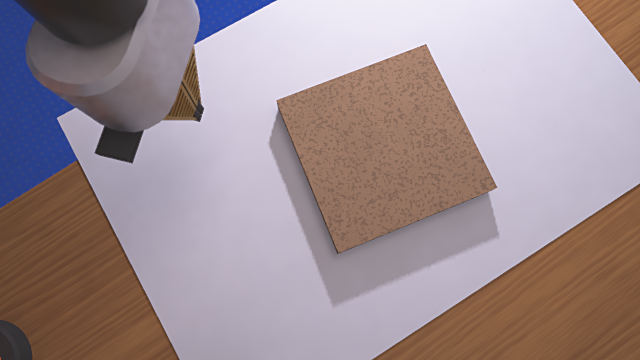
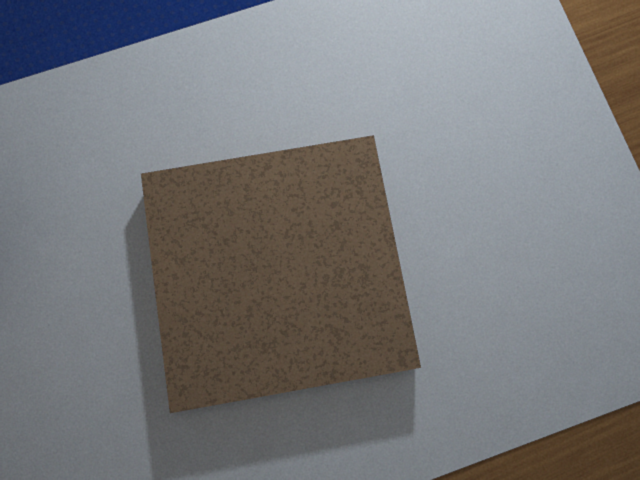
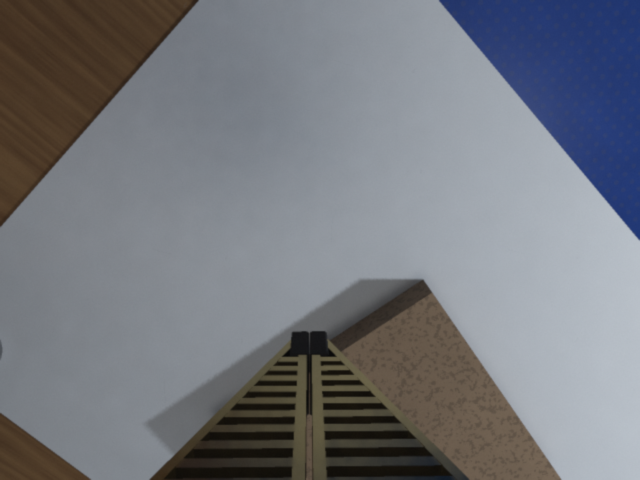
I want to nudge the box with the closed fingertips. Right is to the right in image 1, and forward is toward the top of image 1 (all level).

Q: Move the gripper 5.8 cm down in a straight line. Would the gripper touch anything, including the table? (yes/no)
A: no
